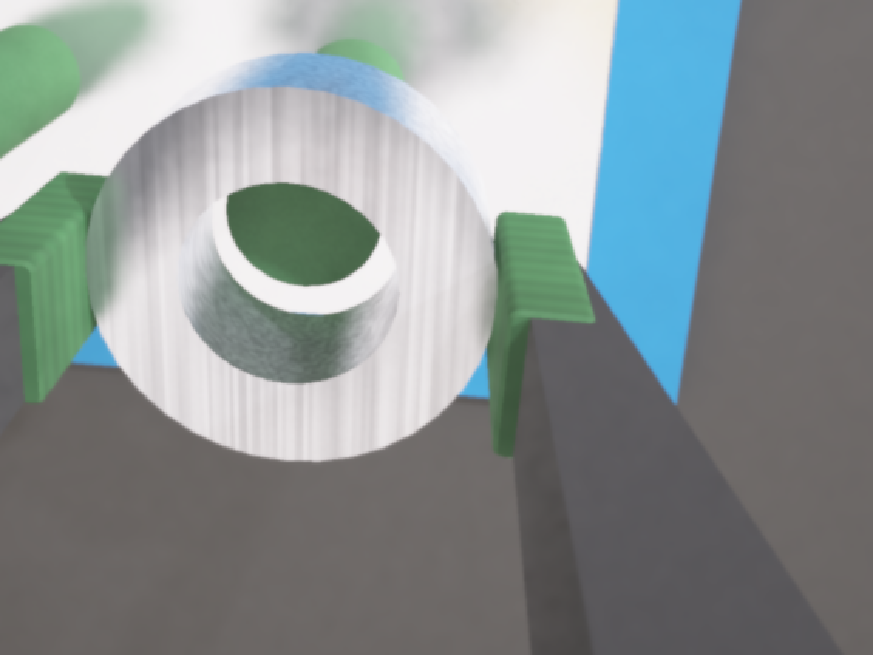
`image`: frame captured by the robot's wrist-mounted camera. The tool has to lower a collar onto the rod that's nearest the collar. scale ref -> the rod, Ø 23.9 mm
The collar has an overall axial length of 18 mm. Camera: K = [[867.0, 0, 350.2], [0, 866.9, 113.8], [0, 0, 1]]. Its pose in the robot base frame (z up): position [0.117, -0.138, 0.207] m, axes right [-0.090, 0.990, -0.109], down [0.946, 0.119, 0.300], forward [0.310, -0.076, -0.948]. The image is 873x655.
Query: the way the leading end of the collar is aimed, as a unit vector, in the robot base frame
[0.00, -0.01, -1.00]
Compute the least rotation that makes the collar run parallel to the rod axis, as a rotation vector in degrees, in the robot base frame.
[0, 0, 0]
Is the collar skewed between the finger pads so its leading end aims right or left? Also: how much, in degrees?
0 deg
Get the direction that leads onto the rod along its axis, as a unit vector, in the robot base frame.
[0.00, 0.00, -1.00]
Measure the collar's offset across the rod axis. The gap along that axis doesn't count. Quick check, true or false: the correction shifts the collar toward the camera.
True
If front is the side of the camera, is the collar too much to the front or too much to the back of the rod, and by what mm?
Too much to the back, 1.5 mm.
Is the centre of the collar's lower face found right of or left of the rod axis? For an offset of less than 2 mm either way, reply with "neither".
neither
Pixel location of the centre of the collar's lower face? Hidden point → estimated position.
(307, 227)
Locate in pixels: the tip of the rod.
(303, 215)
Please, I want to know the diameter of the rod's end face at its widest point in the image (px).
159 px
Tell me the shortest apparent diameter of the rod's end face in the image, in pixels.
143 px
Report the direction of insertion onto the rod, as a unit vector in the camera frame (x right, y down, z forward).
[0.11, -0.30, 0.95]
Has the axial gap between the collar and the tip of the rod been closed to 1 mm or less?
Yes
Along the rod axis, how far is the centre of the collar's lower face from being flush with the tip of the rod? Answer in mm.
0.4 mm
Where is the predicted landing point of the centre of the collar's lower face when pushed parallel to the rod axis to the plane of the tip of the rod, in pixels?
(307, 226)
